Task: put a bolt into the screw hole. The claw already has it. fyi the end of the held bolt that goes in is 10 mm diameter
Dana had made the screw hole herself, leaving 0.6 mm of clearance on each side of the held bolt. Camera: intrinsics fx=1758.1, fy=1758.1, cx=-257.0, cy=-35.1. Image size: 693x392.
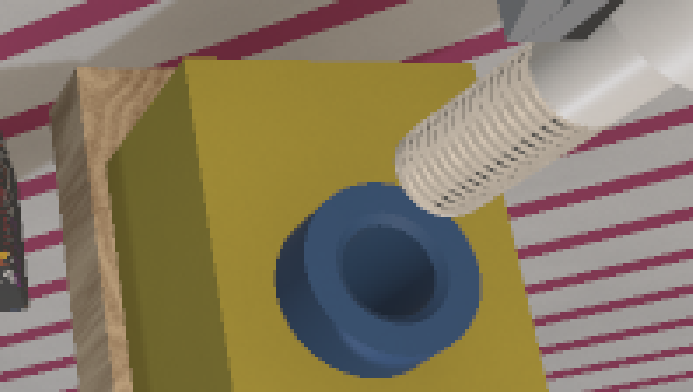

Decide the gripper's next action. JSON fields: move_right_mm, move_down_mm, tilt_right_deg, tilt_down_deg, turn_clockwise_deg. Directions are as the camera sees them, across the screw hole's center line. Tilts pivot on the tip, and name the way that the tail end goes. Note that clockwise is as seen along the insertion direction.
{"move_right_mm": 8.3, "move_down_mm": -0.1, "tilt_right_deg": -6, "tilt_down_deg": 0, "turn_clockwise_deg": 0}
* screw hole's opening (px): x=392, y=267
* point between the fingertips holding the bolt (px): x=691, y=3
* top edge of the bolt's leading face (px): x=428, y=129
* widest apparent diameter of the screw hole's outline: 102 px
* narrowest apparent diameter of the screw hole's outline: 83 px
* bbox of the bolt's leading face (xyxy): [393, 129, 481, 217]
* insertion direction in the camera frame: [-0.09, 0.46, 0.88]
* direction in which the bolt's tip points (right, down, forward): [-0.18, 0.46, 0.87]
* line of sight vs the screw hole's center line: 30°
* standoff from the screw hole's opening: 31 mm
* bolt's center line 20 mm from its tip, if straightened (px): x=532, y=95
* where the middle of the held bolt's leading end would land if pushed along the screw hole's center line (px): x=324, y=266
